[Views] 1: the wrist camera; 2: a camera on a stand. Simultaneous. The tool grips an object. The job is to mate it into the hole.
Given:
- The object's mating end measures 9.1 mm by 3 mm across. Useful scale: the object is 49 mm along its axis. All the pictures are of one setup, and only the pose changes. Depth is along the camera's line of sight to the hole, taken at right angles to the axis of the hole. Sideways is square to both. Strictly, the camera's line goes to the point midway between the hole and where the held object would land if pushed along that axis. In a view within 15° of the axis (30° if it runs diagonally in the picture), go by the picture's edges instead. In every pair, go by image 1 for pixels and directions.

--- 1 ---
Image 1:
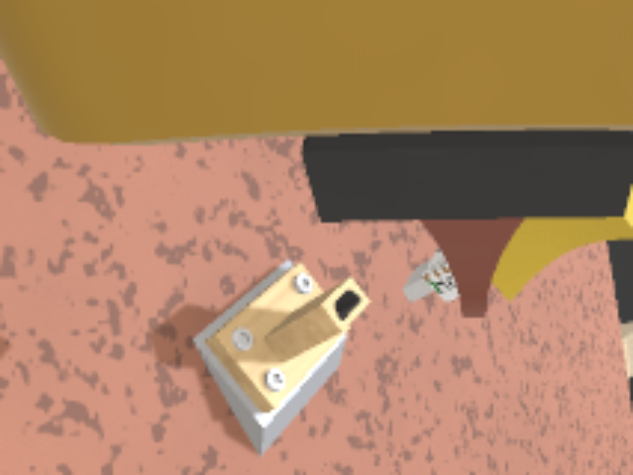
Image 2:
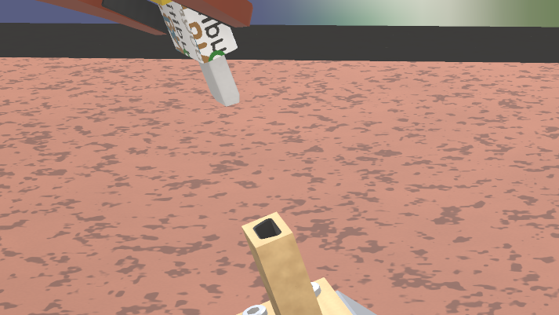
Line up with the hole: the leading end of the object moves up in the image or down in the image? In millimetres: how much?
up, 3 mm
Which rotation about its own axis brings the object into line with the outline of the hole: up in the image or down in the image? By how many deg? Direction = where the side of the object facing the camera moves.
up, 9 deg
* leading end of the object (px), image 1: (412, 284)
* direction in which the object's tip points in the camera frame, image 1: [-0.71, 0.40, 0.58]
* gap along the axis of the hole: 34 mm

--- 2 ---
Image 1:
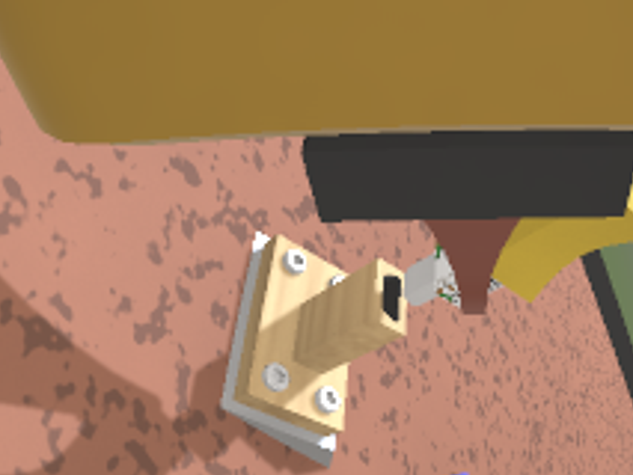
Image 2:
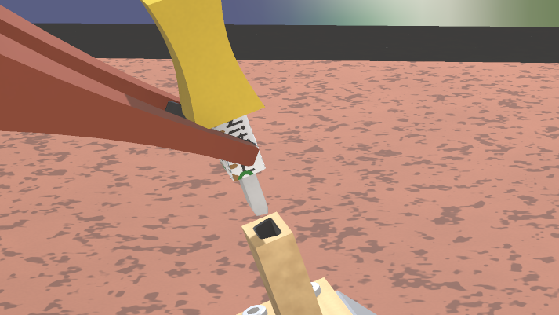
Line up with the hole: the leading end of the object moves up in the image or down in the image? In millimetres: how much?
0 mm
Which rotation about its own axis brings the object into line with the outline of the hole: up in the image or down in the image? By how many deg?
0 deg
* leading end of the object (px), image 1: (408, 287)
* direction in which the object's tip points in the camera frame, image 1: [-0.75, 0.41, 0.51]
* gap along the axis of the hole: 5 mm

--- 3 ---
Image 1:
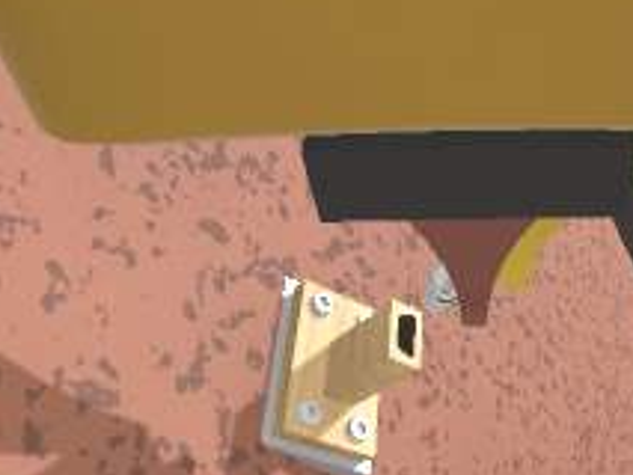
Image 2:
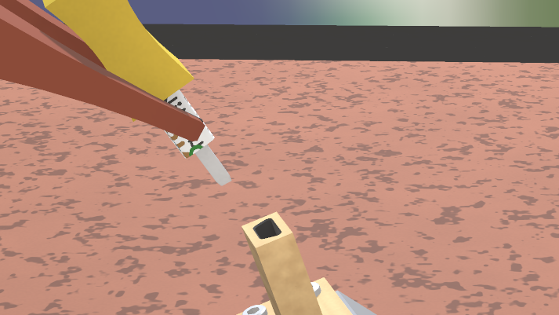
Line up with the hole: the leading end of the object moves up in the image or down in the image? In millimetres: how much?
down, 4 mm
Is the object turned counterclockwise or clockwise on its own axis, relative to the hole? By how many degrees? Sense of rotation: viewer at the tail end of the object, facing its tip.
0 deg
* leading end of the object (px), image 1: (430, 297)
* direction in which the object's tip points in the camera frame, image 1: [-0.45, 0.55, 0.70]
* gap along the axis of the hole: 14 mm

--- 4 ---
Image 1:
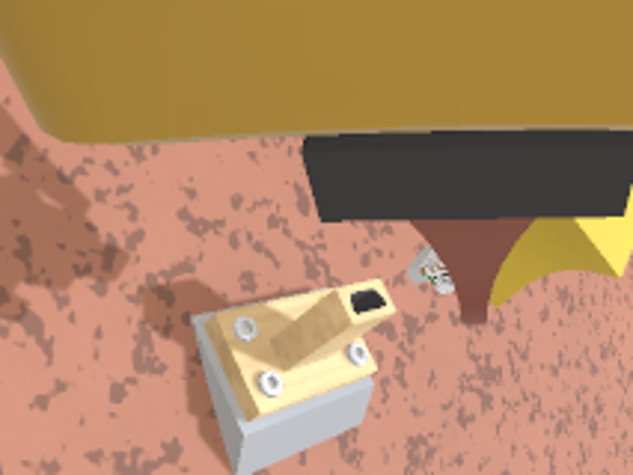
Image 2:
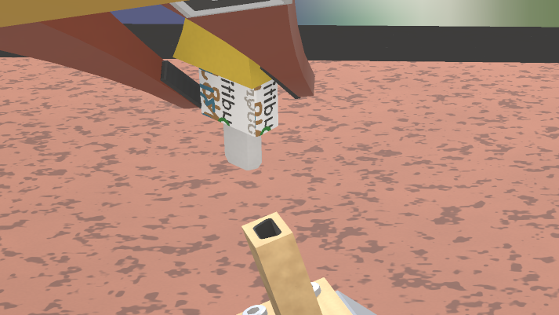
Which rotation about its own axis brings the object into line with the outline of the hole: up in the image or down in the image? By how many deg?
up, 32 deg
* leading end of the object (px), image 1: (416, 265)
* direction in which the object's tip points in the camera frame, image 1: [-0.65, 0.23, 0.72]
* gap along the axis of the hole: 15 mm

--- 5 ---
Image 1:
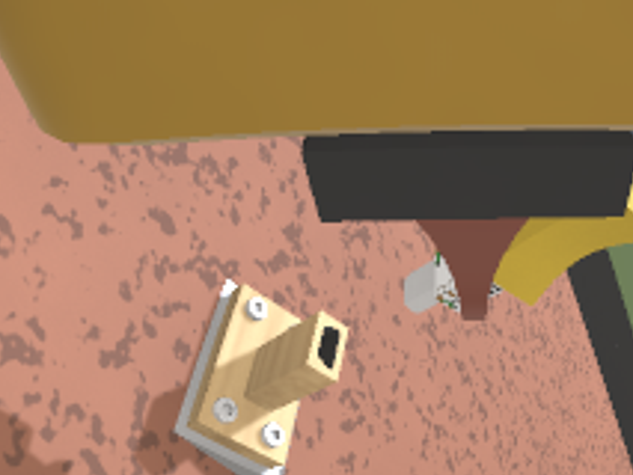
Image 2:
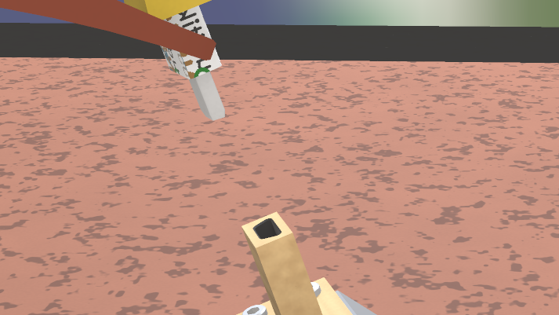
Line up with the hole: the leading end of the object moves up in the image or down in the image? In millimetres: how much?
down, 2 mm
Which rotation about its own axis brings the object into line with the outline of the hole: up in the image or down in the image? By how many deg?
up, 7 deg
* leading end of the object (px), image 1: (408, 294)
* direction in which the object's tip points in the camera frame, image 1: [-0.74, 0.44, 0.51]
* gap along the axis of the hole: 27 mm
